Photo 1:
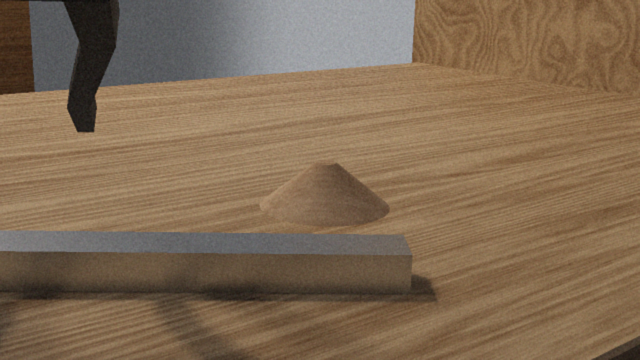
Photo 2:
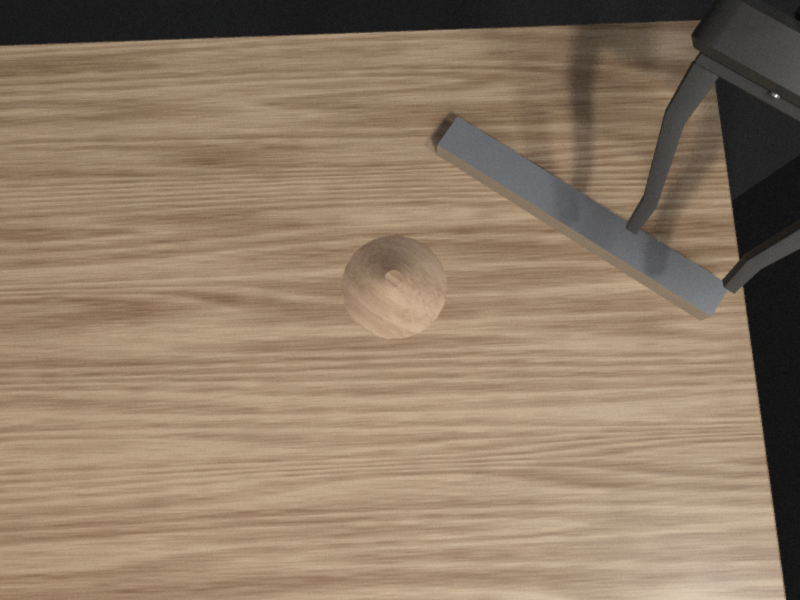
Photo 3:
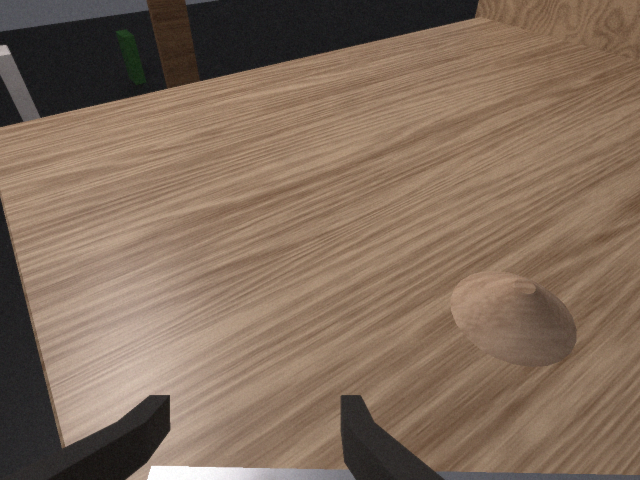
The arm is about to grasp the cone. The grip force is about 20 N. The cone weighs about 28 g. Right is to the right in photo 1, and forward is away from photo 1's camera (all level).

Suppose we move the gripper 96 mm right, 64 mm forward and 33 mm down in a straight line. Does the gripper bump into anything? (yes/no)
no
